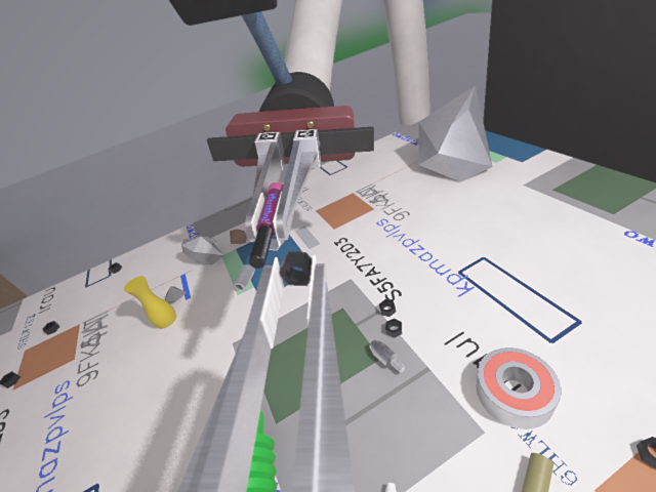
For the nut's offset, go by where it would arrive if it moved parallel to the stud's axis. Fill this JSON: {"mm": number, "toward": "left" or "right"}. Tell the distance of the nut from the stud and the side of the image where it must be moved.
{"mm": 18.2, "toward": "left"}
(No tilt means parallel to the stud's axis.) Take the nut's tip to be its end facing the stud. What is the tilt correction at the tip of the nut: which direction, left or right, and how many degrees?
Left, 6°
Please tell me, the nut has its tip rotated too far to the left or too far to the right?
Too far to the right.
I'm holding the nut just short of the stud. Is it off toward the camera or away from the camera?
It's off toward the camera.
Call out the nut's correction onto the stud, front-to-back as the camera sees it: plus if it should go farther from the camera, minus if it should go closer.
+19.9 mm
